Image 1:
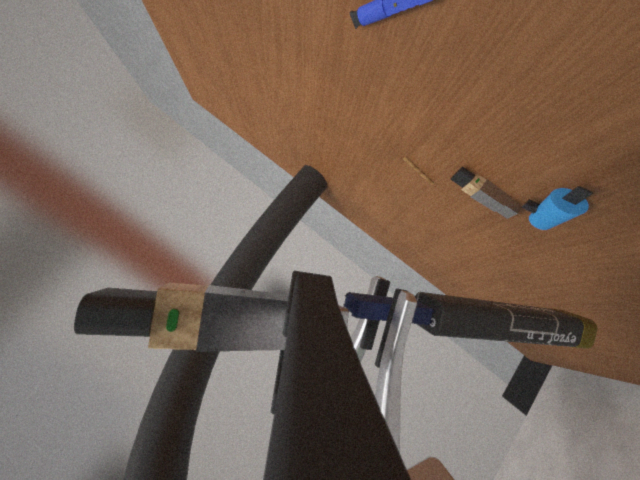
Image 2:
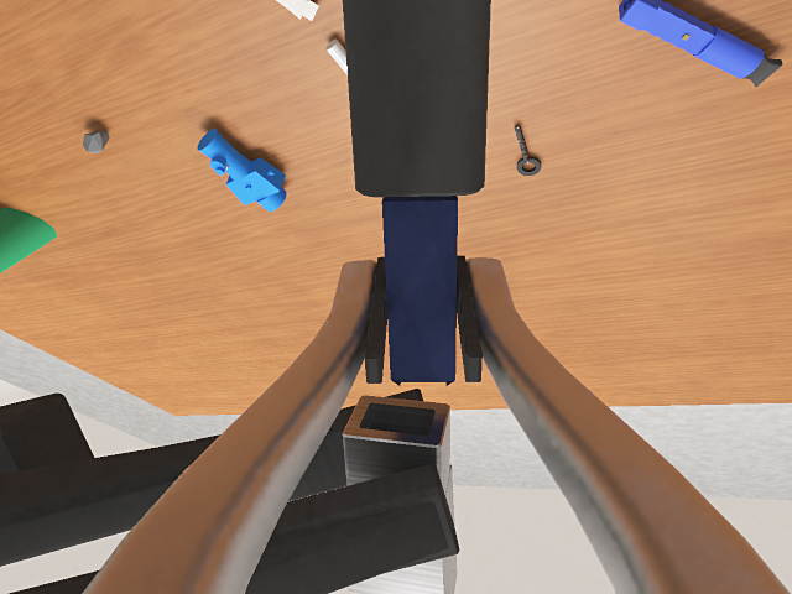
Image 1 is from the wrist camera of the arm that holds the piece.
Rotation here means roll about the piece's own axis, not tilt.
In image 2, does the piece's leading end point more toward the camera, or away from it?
toward
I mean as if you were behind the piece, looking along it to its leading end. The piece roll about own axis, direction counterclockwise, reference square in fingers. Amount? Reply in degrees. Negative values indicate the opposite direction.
17
